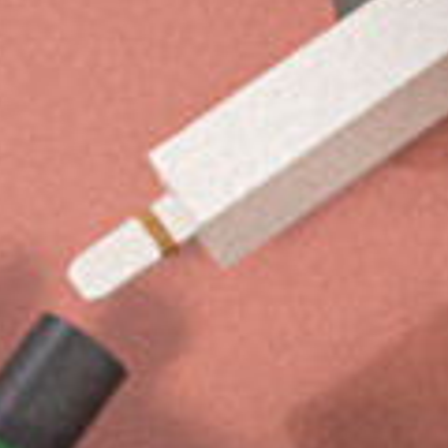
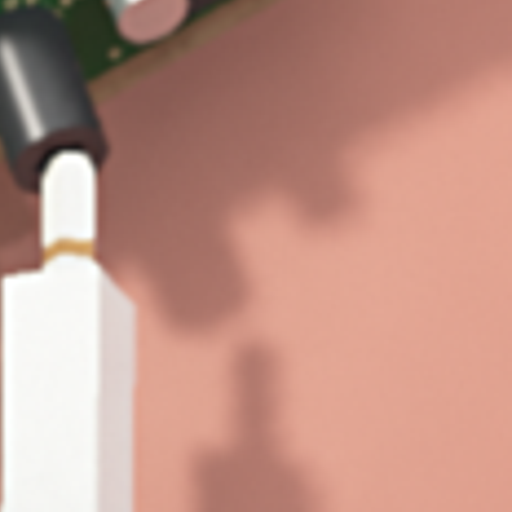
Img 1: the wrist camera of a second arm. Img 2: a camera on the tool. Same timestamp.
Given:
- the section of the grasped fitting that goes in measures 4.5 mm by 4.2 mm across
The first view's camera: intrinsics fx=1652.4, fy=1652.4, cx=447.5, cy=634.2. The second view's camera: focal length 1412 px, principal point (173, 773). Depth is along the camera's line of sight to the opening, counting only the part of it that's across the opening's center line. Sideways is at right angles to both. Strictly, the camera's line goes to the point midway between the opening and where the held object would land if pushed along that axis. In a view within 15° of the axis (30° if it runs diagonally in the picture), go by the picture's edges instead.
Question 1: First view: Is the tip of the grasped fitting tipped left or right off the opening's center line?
Left

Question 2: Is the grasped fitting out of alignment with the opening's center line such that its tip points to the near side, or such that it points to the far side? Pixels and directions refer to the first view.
Far side

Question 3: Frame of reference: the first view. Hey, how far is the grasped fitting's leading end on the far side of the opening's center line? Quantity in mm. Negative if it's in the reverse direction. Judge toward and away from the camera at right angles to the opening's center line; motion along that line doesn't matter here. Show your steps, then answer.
The first view: tip at (78, 289), opening at (85, 344)
The second view: tip at (71, 162), opening at (60, 161)
Let g be the gap along the axis, d the offset away from the first view's camera, and s the offset to the right in the first view
s ≈ -3.3 mm
In the first view it looks 3.5 mm out along the axis: 0.98 g - 0.18 d = 3.5
In the second view it looks 0.9 mm across the axis (right is positive): 0.65 d - 0.76 s = 0.9
Solving: g = 3.1 mm, d = -2.5 mm
Answer: -2.5

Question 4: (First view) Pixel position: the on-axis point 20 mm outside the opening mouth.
(212, 174)

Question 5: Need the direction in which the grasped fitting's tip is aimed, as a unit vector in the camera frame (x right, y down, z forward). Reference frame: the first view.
[-0.80, 0.59, -0.09]

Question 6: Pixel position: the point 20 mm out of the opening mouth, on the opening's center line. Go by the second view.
(130, 354)

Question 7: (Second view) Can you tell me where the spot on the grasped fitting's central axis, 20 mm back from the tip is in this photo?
(70, 384)

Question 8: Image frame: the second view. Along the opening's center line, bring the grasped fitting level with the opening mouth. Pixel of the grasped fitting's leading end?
(60, 131)

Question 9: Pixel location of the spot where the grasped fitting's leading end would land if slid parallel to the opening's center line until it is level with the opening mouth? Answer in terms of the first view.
(58, 316)
